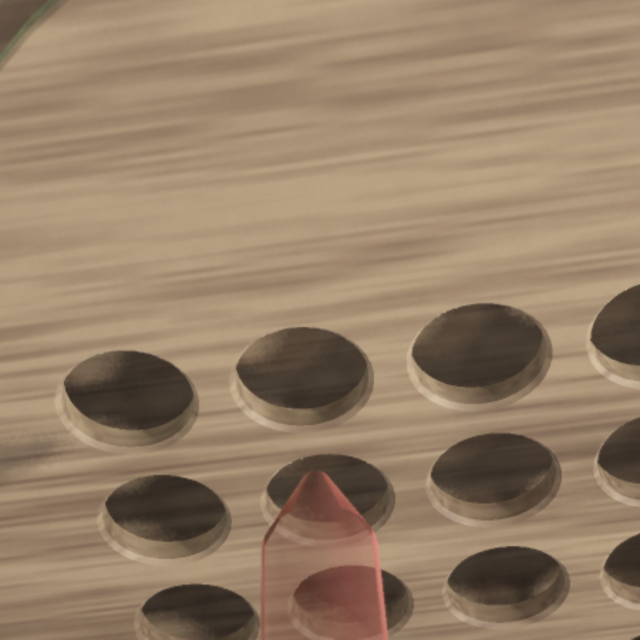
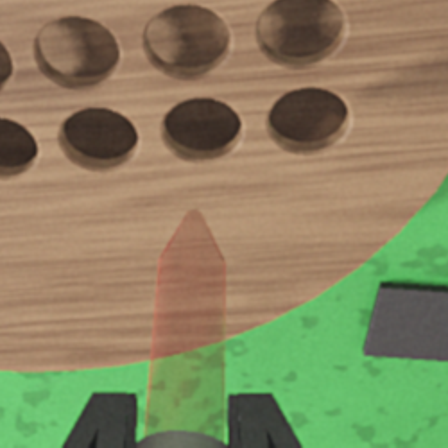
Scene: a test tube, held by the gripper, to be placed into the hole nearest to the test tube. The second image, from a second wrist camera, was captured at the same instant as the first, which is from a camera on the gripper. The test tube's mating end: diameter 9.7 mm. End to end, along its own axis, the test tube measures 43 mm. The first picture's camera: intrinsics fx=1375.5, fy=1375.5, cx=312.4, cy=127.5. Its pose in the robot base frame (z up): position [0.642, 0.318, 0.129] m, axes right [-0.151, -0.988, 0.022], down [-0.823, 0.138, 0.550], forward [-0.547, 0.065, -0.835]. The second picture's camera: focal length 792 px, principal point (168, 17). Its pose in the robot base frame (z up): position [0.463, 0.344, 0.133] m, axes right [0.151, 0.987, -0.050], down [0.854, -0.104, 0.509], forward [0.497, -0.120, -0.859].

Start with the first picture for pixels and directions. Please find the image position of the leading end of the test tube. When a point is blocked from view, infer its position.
(315, 481)

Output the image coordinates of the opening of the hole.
(301, 381)

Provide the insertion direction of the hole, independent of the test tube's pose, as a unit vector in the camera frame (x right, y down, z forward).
[-0.02, -0.55, 0.83]

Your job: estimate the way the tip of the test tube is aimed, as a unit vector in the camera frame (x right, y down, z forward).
[-0.03, -0.43, 0.90]

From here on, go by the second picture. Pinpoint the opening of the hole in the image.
(202, 131)

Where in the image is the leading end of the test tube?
(194, 214)

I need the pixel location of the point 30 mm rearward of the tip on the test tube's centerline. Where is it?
(185, 413)

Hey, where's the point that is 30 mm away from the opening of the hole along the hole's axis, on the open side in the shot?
(199, 270)

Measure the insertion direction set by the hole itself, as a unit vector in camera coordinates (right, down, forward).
[0.05, -0.51, 0.86]

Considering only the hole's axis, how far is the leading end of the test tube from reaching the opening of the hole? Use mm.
16.1 mm

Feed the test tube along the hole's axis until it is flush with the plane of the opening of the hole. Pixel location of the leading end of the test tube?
(196, 146)

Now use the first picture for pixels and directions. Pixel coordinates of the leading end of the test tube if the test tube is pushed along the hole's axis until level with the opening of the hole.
(311, 356)

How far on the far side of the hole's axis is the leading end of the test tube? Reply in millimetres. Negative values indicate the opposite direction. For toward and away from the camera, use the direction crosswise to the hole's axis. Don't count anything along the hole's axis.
-3.3

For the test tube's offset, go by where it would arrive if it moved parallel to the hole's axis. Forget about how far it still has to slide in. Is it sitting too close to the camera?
Yes

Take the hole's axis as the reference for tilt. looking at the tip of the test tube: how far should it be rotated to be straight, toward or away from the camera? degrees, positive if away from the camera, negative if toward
-8°

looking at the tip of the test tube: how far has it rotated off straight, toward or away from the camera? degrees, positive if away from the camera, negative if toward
+8°

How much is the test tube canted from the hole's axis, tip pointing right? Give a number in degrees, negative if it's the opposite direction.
-1

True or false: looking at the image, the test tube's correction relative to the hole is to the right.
False

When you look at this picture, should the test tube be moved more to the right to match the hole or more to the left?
left

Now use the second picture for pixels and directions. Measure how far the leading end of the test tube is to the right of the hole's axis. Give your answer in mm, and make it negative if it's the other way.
-1.0

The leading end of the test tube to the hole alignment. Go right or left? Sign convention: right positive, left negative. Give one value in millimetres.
1.0
